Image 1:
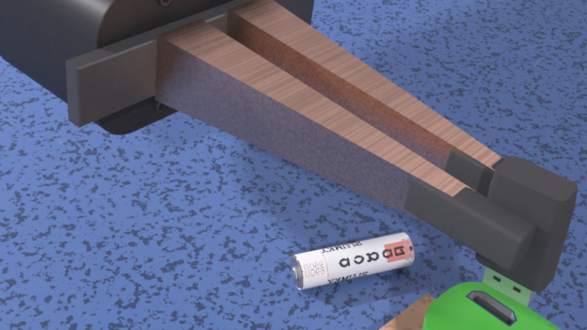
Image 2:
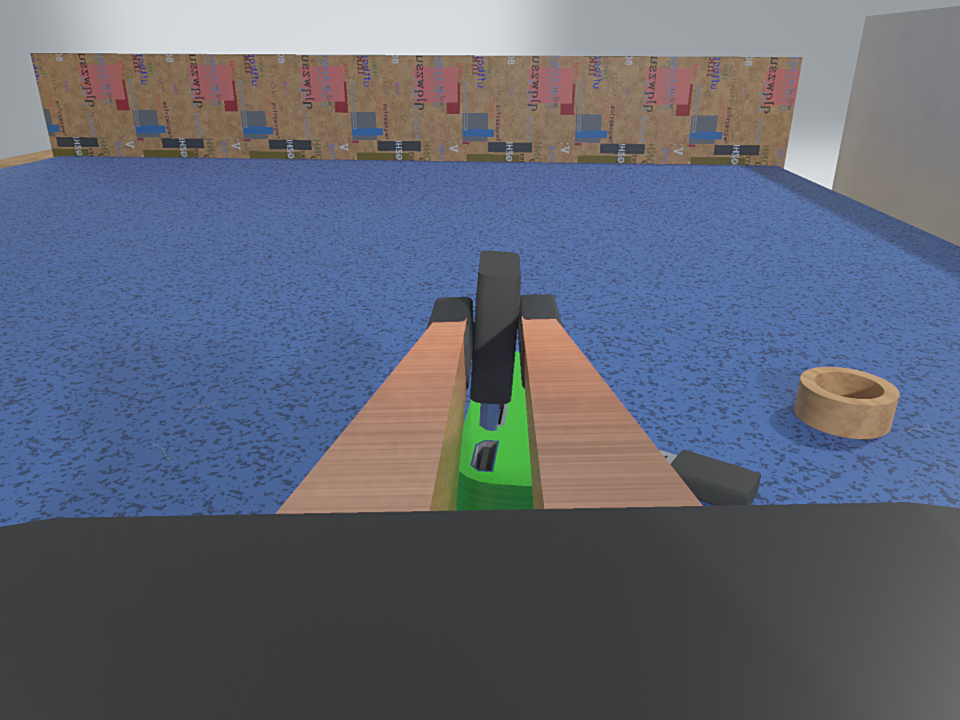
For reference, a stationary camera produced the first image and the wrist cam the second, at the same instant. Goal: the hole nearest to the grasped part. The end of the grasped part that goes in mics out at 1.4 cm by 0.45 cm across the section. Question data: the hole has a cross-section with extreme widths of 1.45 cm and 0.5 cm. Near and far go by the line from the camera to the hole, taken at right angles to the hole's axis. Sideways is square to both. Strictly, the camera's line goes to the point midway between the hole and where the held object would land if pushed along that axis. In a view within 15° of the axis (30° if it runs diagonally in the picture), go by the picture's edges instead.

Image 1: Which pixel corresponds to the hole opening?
[493, 306]
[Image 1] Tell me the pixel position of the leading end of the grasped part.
[508, 290]
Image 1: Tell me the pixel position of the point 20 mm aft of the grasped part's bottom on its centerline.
[521, 238]
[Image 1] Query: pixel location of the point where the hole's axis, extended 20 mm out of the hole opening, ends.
[508, 256]
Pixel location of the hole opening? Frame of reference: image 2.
[484, 455]
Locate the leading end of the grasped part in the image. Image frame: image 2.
[488, 417]
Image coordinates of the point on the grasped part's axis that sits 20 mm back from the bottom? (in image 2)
[493, 345]
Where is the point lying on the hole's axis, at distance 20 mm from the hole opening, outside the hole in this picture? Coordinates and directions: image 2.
[485, 384]
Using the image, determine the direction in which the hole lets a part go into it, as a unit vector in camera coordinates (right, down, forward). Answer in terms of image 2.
[-0.01, 0.92, 0.39]
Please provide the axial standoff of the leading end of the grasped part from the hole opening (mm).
9
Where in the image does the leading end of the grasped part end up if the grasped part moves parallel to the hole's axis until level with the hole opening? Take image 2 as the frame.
[488, 449]
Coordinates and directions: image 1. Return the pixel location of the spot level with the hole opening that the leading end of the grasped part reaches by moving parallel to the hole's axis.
[500, 313]
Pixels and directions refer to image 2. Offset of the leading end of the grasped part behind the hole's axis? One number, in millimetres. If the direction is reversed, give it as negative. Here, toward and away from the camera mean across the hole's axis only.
3
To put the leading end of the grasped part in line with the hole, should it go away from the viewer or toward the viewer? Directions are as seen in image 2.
toward
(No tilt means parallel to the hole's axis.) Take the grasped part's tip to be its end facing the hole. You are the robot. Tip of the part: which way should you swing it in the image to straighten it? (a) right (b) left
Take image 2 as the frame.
a
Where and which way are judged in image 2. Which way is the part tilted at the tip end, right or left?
Left
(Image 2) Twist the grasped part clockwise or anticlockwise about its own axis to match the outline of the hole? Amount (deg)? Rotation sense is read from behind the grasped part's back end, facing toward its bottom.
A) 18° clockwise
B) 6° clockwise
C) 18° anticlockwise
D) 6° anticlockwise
B
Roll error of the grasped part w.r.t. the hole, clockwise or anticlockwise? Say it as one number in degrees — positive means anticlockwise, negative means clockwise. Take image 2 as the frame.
6
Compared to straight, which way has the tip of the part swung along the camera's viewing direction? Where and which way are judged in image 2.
Away from the camera
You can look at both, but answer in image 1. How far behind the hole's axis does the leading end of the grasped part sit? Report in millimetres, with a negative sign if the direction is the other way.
-2
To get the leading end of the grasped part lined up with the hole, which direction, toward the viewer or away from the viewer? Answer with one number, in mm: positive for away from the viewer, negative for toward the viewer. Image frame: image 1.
2
